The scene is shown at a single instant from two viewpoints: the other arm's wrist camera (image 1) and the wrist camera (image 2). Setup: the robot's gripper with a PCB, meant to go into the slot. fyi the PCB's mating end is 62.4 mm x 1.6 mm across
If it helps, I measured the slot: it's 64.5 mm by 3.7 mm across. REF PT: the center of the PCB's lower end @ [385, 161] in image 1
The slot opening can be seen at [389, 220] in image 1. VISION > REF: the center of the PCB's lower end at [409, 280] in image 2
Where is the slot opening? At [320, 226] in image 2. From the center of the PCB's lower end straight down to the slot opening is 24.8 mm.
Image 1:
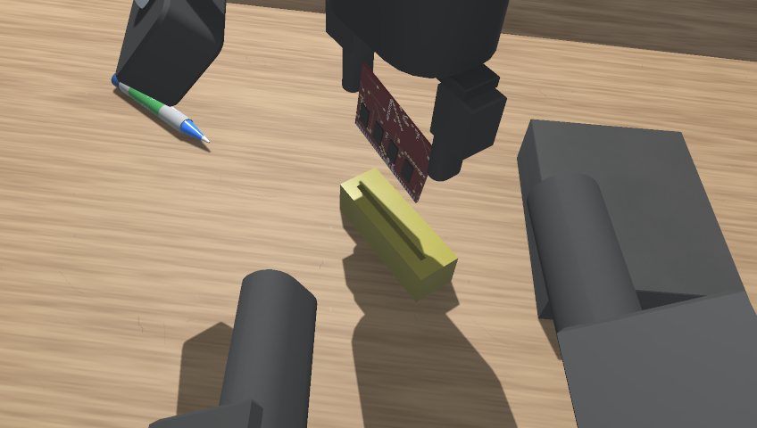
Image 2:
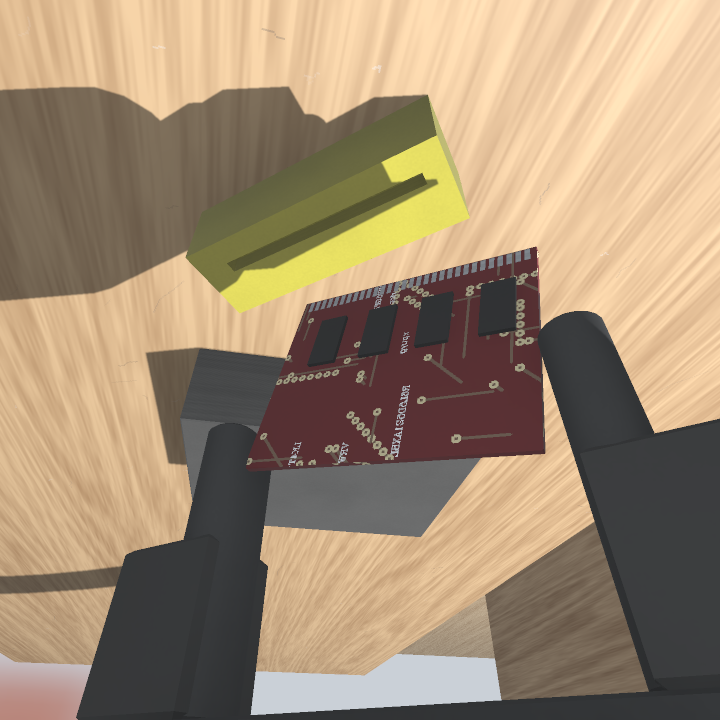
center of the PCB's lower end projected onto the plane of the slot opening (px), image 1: [382, 189]
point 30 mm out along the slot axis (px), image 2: [313, 297]
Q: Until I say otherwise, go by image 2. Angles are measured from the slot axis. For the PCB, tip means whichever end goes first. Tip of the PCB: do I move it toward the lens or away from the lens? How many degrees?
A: Away from the lens, 1.6°
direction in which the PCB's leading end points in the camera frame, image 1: [-0.12, 0.46, 0.88]
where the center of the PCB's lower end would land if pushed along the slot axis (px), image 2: [403, 223]
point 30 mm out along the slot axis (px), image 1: [393, 186]
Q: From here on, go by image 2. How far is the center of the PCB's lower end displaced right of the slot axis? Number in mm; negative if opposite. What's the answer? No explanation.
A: 24.0
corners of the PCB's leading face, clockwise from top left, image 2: [310, 302], [531, 247], [533, 252], [313, 306]
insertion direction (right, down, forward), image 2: [0.00, -0.76, 0.65]
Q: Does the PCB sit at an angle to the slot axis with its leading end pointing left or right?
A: right
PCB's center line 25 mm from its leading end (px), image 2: [393, 355]
